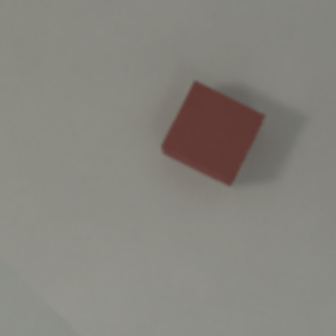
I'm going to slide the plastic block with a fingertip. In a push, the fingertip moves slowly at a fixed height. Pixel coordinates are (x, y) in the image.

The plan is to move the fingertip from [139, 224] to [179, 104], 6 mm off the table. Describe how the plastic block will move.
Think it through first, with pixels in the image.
In the image, it goes mostly up.
The center of mass is at [212, 134].
The push's line passes left of the center of mass.
Pushing up, left of the center of mass, turns it clockwise.
Answer: It slides, and turns clockwise by about 65° (seen from above).
